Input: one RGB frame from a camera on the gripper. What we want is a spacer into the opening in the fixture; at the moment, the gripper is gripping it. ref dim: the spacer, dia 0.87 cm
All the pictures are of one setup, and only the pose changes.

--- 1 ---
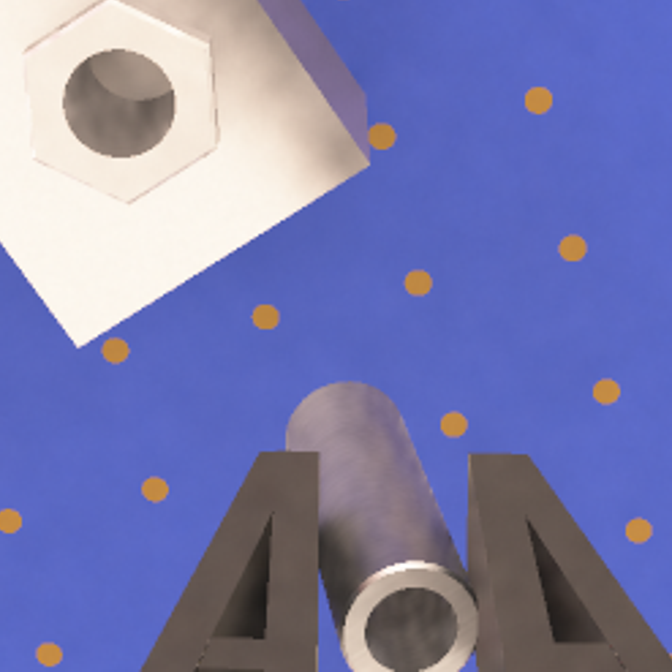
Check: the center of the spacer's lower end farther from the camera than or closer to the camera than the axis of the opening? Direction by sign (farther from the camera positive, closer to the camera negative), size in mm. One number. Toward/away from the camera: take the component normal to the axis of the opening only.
14

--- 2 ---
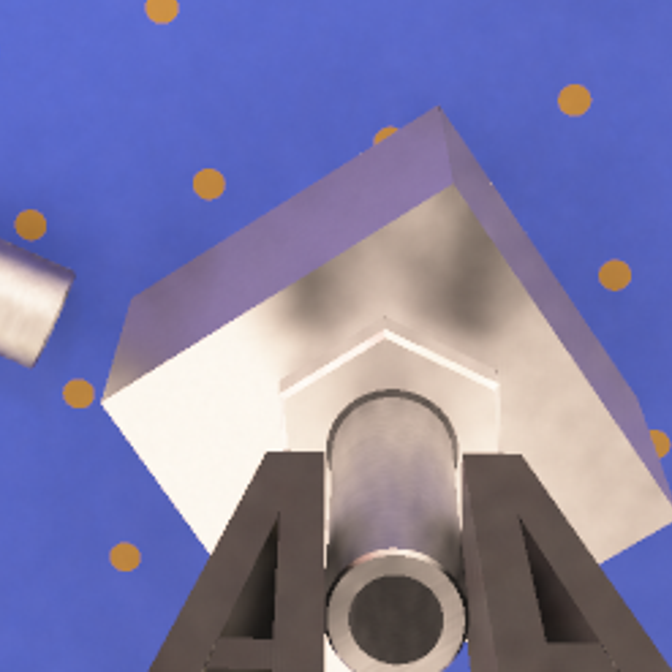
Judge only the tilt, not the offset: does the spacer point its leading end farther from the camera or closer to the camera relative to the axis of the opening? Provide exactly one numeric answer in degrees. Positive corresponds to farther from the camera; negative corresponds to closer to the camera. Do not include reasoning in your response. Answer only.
3
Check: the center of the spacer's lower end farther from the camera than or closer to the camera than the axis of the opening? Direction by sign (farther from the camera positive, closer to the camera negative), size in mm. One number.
0

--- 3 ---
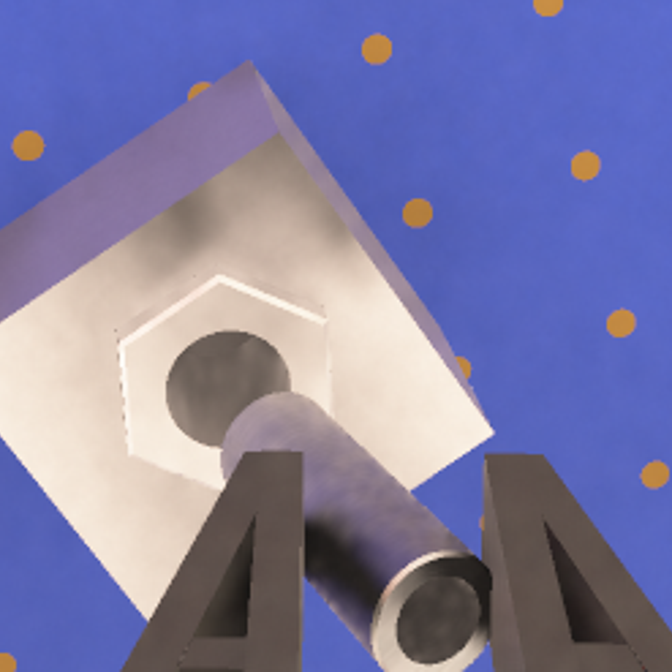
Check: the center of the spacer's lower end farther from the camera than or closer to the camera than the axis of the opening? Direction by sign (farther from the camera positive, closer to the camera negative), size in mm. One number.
1

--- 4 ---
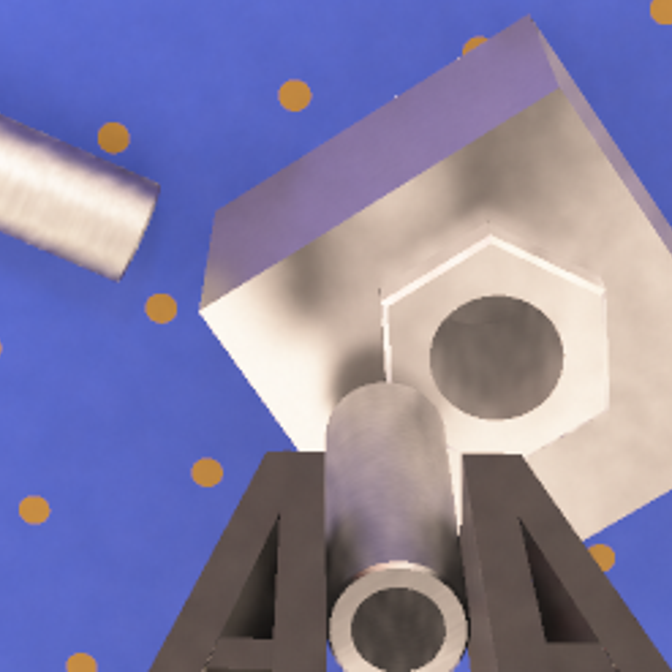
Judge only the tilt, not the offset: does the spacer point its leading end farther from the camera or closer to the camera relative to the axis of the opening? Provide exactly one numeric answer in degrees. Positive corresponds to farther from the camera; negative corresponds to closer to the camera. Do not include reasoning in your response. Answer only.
0
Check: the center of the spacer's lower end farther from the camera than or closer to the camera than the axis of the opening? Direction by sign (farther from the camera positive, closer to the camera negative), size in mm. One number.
5

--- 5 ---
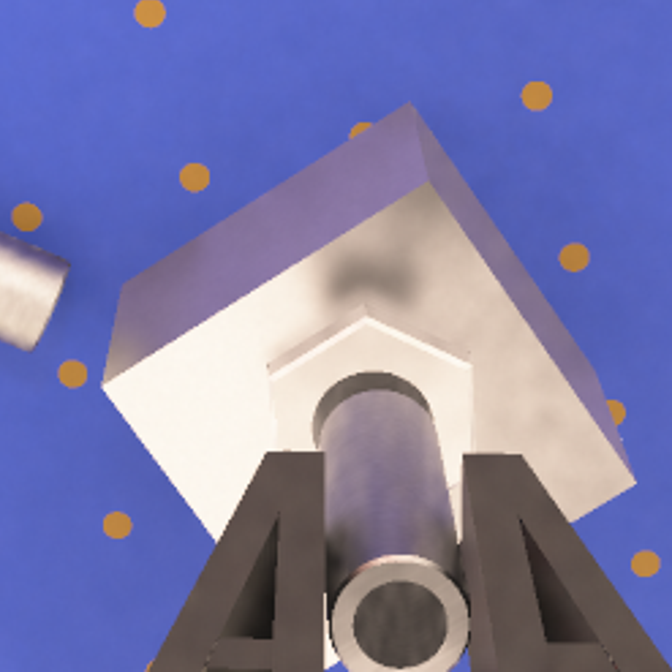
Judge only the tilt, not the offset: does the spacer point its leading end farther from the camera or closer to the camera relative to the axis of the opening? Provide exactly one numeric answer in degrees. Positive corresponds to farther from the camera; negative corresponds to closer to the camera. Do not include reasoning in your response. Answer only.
3
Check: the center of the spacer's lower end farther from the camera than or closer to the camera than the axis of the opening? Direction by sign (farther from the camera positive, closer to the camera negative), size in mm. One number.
-4

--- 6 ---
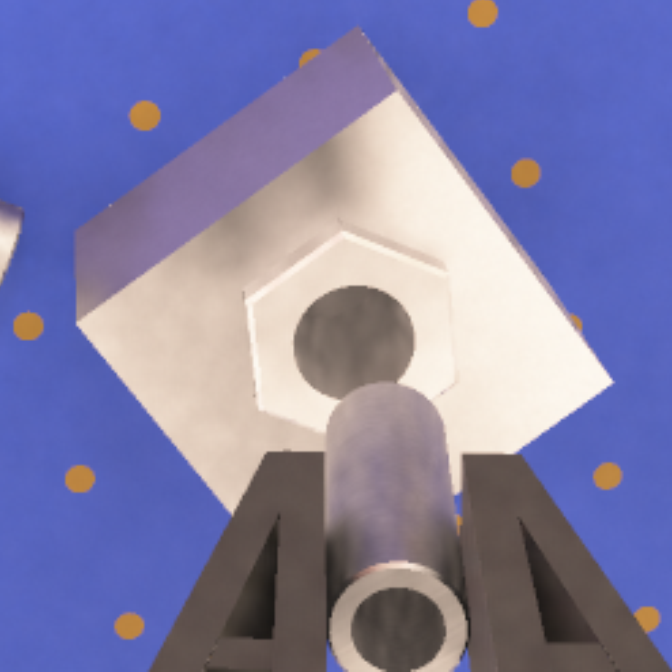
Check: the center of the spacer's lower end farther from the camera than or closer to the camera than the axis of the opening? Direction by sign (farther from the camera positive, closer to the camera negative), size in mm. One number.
2

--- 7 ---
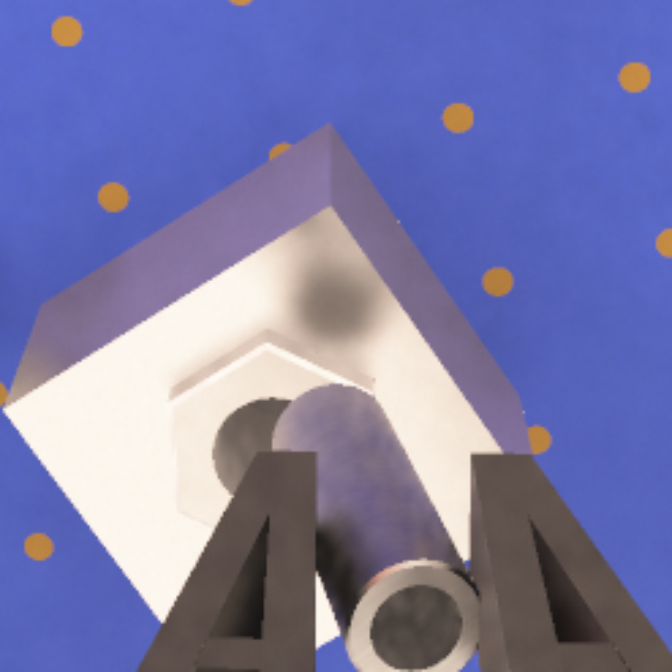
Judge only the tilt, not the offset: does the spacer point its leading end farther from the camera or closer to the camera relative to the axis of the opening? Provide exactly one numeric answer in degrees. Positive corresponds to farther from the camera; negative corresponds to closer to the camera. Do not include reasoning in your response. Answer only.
0
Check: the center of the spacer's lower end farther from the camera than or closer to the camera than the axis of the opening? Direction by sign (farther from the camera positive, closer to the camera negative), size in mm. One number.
-6

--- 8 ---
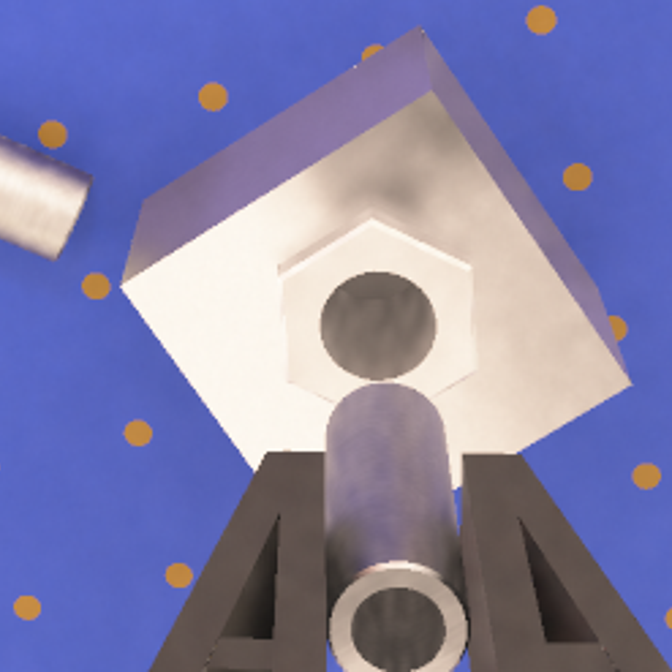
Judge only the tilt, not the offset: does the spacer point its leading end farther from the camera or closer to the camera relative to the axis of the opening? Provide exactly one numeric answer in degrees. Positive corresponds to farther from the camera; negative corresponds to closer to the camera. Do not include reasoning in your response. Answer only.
0
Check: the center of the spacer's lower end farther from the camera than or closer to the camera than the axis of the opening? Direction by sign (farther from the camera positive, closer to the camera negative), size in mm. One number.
0
